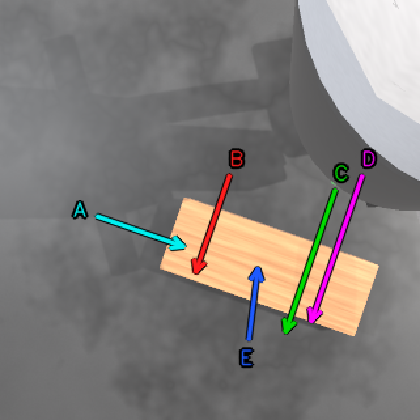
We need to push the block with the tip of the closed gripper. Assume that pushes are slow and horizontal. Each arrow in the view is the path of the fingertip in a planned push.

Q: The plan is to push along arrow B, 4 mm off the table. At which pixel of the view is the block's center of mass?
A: (269, 264)

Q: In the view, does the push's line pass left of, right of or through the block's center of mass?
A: Left of it

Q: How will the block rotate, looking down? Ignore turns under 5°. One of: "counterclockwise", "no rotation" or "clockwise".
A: counterclockwise
